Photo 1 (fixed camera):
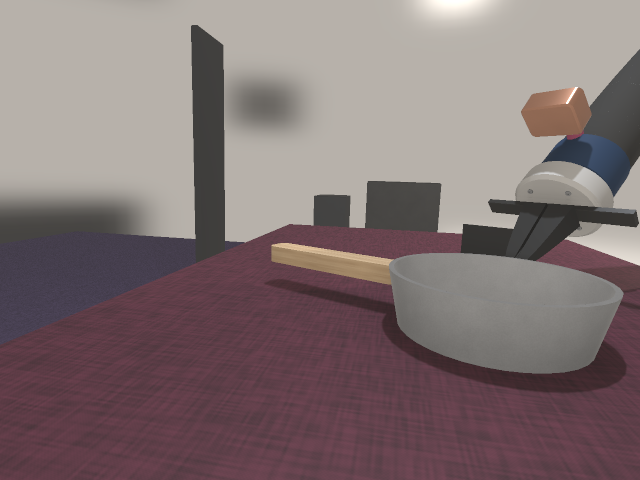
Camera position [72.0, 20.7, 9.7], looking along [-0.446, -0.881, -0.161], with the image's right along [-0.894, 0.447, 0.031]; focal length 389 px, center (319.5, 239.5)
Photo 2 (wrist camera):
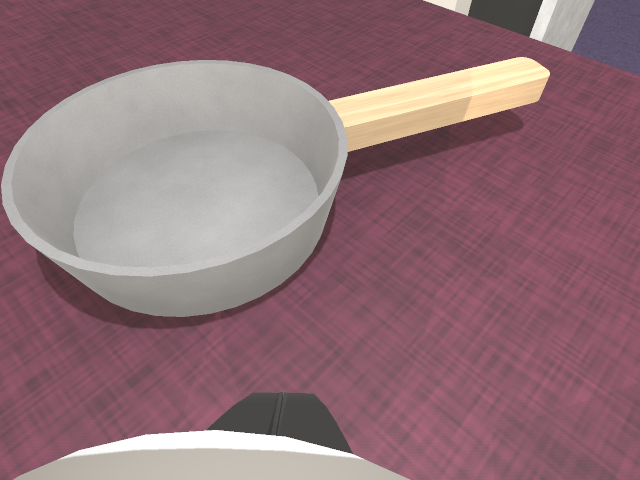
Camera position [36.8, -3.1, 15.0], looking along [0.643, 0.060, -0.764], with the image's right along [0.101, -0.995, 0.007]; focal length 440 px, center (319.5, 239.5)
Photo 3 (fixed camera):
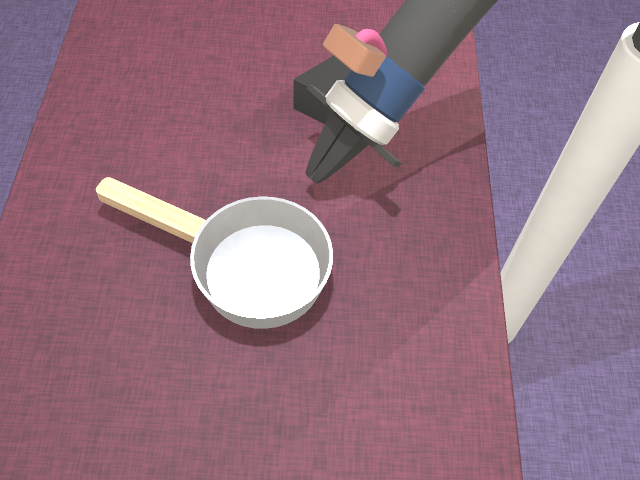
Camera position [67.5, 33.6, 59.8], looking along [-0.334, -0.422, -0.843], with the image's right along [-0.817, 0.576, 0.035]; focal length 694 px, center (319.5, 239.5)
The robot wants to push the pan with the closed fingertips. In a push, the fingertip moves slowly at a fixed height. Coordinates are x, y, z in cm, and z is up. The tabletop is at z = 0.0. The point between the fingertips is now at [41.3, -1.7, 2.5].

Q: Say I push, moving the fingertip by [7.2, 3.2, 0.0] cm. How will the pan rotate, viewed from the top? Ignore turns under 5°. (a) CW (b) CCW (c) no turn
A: c

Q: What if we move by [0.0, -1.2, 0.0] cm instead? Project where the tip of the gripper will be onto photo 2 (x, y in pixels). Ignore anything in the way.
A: [327, 404]
